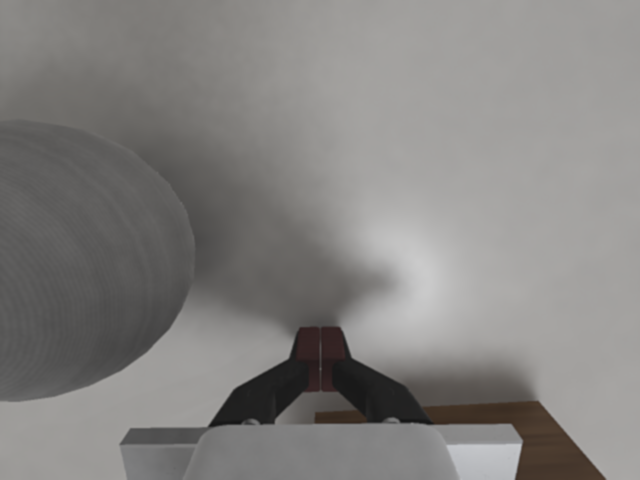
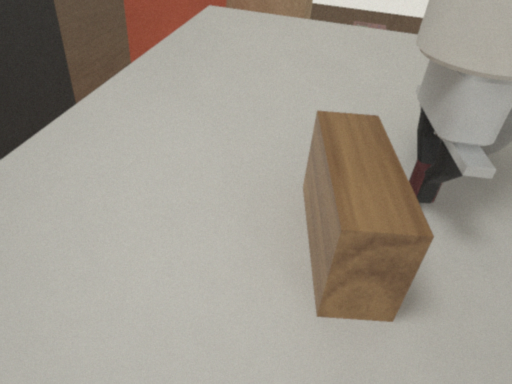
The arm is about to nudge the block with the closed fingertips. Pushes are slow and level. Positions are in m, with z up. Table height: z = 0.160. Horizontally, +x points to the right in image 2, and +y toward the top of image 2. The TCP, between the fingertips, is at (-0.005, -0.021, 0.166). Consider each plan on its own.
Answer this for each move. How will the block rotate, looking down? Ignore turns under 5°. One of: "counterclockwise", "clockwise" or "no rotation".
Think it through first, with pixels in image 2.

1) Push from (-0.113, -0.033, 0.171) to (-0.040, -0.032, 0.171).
Center of mass: (350, 205)
Path: (257, 189) to (374, 194)
Looking along the push, its line passes 0.033 m left of the center of mass.
Pushing on the left turns it clockwise.
Answer: clockwise

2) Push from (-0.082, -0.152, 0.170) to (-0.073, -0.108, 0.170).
Center of mass: (350, 205)
Path: (339, 380) to (342, 289)
The line of the push goes through the center of mass.
That leaves almost no lever to turn it.
Answer: no rotation
